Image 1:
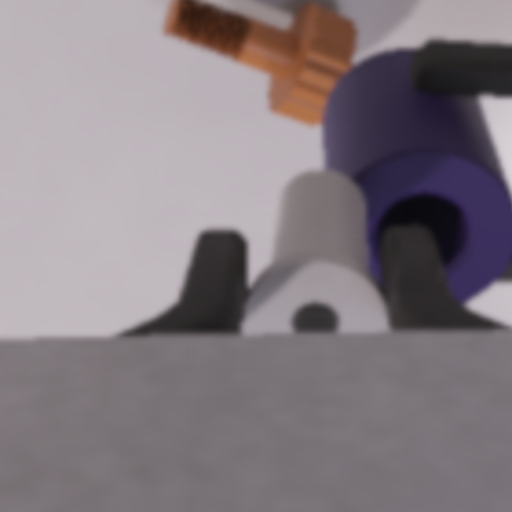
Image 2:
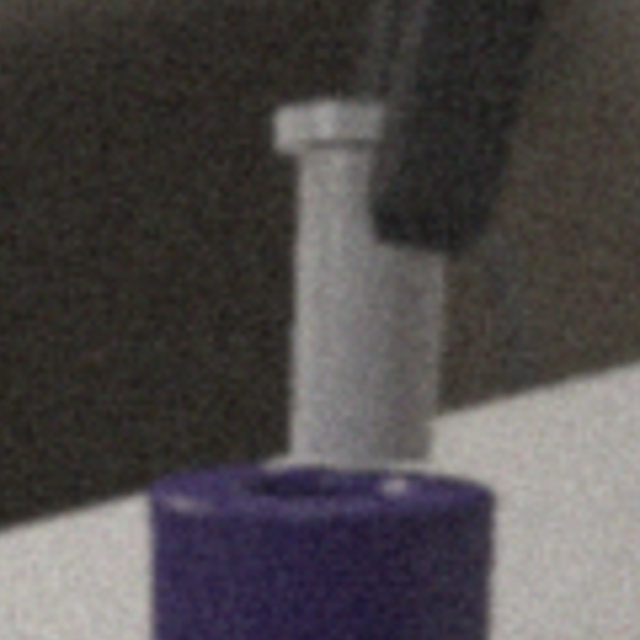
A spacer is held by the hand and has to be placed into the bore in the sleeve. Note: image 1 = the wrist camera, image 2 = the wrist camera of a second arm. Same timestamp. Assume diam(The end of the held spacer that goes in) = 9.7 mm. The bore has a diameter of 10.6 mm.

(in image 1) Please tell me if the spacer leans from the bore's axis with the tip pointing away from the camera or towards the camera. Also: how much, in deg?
Away, 1.9 degrees
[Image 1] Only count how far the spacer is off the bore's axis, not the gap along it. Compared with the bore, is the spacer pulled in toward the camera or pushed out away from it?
Pulled in
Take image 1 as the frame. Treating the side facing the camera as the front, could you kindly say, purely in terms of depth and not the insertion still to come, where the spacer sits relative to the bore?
In front of it
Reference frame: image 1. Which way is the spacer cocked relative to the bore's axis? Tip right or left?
Right
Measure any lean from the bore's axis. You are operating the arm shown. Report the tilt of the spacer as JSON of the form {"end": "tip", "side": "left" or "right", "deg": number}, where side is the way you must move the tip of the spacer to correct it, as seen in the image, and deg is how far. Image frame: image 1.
{"end": "tip", "side": "left", "deg": 1.8}
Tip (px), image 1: (321, 209)
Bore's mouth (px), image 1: (422, 237)
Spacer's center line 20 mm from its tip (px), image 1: (316, 310)
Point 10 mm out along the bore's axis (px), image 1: (432, 286)
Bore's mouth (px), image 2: (322, 485)
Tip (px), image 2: (363, 458)
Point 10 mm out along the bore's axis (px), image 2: (324, 319)
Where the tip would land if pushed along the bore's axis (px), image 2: (362, 463)
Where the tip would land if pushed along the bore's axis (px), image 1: (321, 207)
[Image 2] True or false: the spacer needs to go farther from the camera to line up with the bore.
False
